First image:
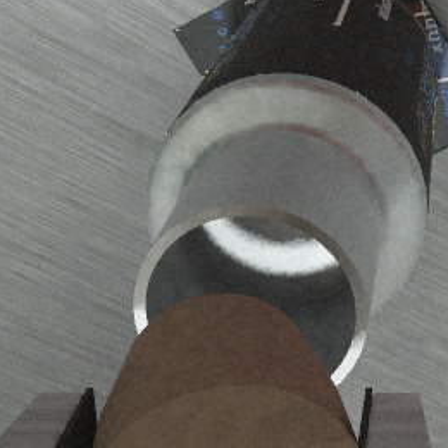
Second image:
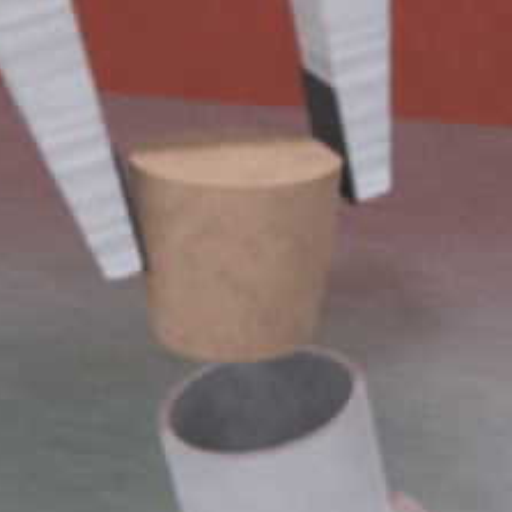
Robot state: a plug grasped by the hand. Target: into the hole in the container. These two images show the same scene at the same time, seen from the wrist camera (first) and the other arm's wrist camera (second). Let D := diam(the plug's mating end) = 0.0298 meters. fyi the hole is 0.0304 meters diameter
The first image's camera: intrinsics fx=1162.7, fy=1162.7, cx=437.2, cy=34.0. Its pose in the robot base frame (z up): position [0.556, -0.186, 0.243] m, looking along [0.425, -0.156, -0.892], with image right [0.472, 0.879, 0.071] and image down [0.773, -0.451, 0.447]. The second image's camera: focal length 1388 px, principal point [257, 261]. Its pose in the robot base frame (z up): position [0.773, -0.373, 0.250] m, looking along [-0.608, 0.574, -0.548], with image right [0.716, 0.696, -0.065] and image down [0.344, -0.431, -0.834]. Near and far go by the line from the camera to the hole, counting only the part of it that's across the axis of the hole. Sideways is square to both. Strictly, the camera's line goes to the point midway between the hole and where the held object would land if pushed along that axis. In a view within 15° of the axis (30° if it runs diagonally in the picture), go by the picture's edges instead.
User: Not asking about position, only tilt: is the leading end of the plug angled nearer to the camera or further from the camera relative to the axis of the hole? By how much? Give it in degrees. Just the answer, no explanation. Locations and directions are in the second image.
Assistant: nearer, 4°
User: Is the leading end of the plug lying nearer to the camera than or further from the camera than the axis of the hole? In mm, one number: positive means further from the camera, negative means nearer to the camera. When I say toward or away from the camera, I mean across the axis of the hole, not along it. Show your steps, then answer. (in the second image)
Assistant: The second image: leading end at [232, 329], hole at [260, 399]
The first image: leading end at [217, 378], hole at [250, 312]
Let g be the gap along the axis, d the offset away from the second image's camera, and s the offset to the right in the second image
s ≈ -1.6 mm
In the second image it looks 11.4 mm out along the axis: 0.87 g + 0.5 d = 11.4
In the first image it looks 9.2 mm out along the axis: 0.52 g - 0.84 d - 0.16 s = 9.2
Solving: g = 14.2 mm, d = -1.9 mm
=> -1.9
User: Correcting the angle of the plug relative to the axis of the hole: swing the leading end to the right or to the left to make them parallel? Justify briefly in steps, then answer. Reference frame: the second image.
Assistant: Leading end at [232, 329]
20 mm back along its center line: [235, 206]
If it were straight, that would be at [204, 213]
The difference has a component of 31.7 px to the right
At about 6.69 px/mm, that's 31.7 / 6.69 = 4.7 mm
Its rear end leans asin(4.7 / 20) = 14° that way, so its leading end points to the left
=> right
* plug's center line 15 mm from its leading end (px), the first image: [223, 444]
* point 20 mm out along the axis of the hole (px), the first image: [222, 393]
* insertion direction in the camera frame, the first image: [0.02, -0.28, 0.96]
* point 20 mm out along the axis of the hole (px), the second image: [233, 289]
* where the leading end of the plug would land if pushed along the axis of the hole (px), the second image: [252, 406]
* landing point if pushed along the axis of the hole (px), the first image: [238, 322]
